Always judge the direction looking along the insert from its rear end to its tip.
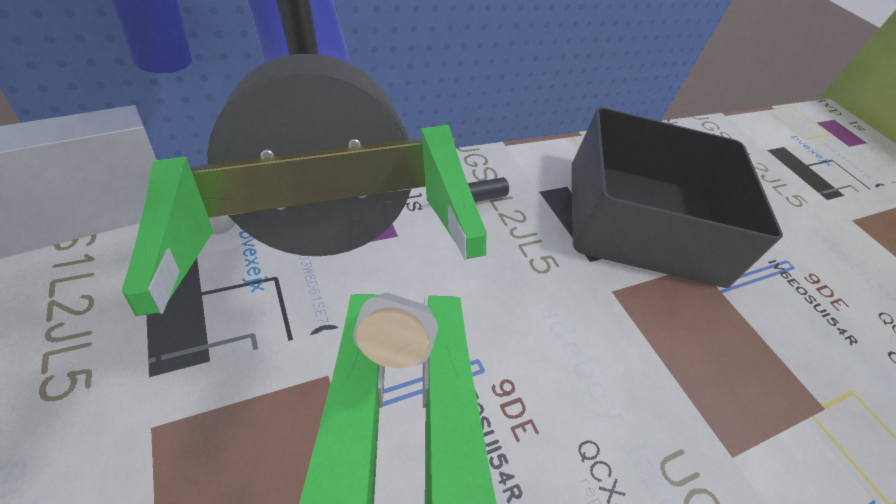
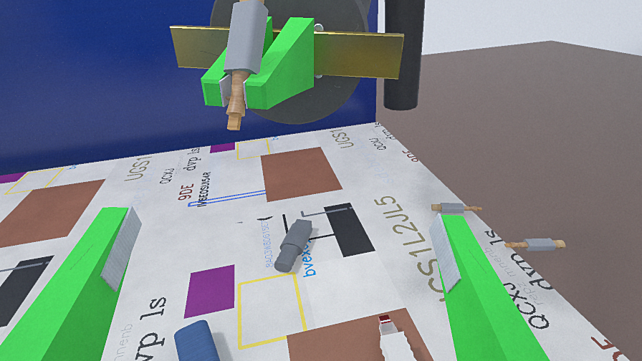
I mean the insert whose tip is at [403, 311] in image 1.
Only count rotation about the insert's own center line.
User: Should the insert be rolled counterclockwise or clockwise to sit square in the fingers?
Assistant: counterclockwise

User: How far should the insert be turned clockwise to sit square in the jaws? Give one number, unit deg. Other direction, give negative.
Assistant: -16
